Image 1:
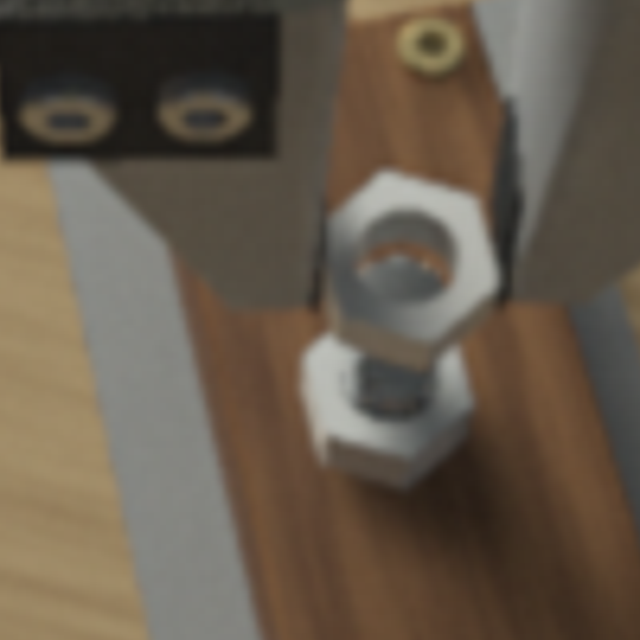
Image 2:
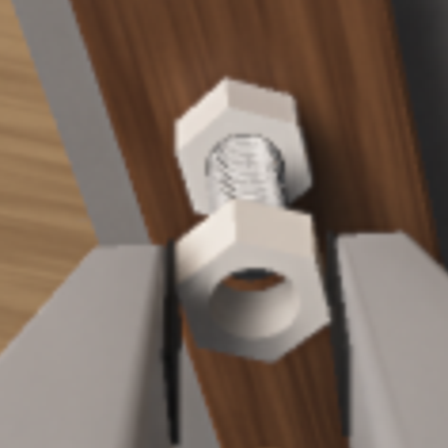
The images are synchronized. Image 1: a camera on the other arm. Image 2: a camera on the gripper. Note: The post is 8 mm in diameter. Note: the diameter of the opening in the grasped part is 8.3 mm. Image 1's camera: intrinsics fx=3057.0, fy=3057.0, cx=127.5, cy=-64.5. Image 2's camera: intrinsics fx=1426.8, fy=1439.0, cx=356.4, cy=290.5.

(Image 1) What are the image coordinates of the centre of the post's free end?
(401, 297)

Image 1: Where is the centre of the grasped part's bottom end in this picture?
(403, 288)

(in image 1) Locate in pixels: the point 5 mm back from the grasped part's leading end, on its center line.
(406, 264)

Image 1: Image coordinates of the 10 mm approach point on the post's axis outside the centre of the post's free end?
(410, 240)

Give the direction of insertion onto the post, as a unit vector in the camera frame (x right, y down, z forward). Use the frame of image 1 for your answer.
[0.00, 0.55, 0.83]

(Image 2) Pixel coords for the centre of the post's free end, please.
(251, 248)

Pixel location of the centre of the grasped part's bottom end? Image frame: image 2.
(252, 257)

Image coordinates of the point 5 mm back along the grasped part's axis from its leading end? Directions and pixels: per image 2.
(253, 291)

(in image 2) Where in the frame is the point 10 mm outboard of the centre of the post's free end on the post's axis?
(256, 309)

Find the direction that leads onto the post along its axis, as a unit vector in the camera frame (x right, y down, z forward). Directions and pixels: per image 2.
[-0.10, -0.57, 0.82]

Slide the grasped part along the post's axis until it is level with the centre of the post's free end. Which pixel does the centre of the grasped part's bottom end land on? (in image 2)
(251, 248)

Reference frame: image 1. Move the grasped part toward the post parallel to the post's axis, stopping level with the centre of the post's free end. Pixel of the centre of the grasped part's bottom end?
(401, 297)

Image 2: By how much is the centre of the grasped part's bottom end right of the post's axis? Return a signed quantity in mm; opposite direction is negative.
0

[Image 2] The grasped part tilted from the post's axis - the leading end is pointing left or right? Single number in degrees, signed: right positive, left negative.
1
